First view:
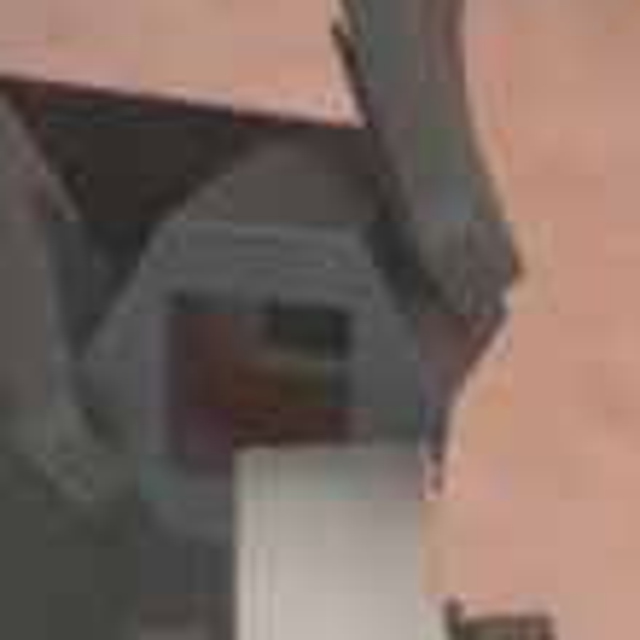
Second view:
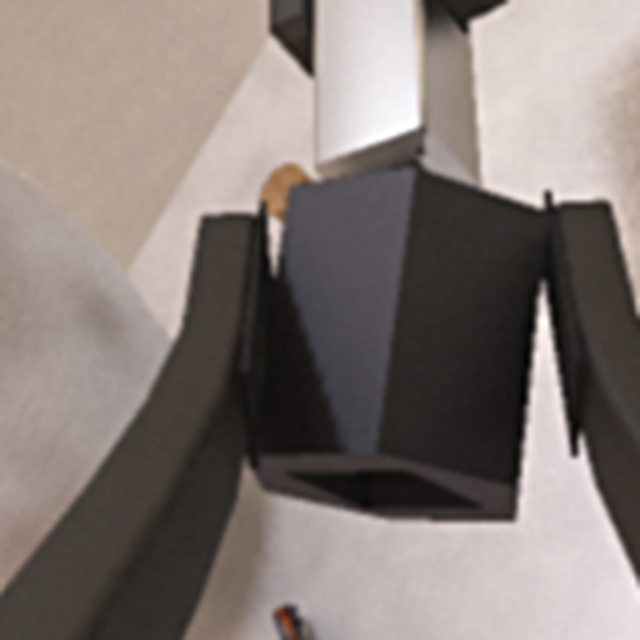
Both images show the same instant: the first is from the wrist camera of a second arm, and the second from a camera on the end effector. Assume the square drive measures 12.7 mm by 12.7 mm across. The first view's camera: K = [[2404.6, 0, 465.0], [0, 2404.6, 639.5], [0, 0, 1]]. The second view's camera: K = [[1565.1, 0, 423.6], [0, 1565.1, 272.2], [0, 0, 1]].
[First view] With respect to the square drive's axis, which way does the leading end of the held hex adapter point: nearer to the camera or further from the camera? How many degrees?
Nearer, 8°
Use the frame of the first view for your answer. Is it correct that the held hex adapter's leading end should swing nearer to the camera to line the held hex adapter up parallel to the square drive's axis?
No
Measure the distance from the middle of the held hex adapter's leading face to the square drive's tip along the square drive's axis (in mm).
8.5 mm
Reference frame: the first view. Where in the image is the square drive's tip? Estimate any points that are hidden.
(334, 516)
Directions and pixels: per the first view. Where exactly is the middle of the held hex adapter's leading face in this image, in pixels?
(257, 391)
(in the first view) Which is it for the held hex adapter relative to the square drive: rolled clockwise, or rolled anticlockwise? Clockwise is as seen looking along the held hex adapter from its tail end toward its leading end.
Anticlockwise
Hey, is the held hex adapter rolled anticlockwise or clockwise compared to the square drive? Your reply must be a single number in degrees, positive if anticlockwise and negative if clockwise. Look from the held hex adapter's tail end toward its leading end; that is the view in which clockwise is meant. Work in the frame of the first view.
3
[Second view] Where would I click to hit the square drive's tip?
(399, 196)
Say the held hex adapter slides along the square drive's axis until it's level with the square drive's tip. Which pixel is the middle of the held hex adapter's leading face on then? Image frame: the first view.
(256, 449)
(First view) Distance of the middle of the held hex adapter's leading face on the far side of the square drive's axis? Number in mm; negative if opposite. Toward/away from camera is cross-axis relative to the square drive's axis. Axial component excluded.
-5.1
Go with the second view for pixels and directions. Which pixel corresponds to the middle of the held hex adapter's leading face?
(421, 224)
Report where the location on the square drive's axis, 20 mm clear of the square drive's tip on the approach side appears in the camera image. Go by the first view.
(328, 384)
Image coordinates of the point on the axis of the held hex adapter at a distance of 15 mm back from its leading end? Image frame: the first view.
(312, 330)
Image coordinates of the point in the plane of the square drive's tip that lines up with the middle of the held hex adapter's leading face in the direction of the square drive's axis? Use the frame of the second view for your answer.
(418, 151)
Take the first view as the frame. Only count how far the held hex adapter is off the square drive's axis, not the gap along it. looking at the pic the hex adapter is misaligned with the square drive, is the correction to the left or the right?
to the right
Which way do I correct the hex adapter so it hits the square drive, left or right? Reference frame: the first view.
right
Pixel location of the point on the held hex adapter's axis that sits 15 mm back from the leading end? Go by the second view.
(400, 382)
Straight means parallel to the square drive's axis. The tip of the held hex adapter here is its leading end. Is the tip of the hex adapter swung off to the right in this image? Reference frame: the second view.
Yes.
